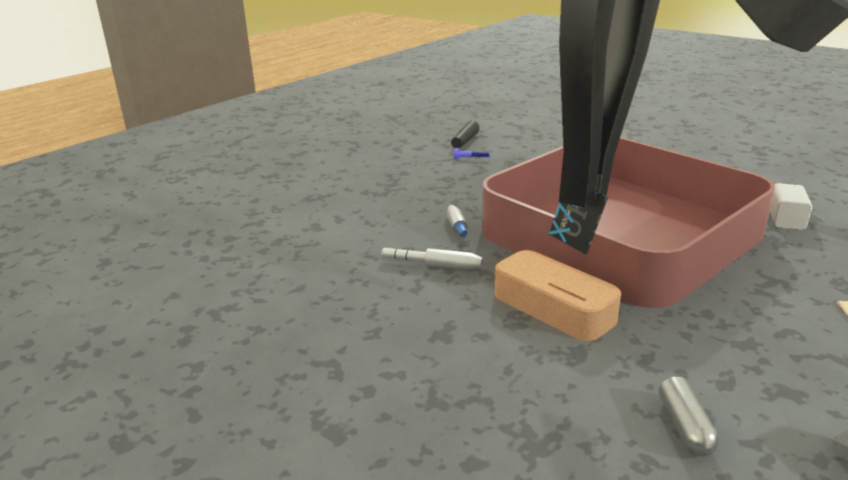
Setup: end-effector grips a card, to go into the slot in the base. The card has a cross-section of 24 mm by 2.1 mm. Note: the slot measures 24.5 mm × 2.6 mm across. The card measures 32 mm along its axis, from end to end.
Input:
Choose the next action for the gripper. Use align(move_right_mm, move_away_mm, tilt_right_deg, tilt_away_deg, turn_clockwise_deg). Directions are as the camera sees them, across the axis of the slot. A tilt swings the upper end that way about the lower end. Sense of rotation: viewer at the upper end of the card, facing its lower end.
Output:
align(1.6, 0.6, -13, -8, -1)
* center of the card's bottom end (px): (567, 244)
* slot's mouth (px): (566, 291)
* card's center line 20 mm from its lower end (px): (579, 209)
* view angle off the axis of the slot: 58°
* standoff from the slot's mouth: 0.0294 m
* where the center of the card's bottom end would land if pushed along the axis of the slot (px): (563, 291)
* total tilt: 16°
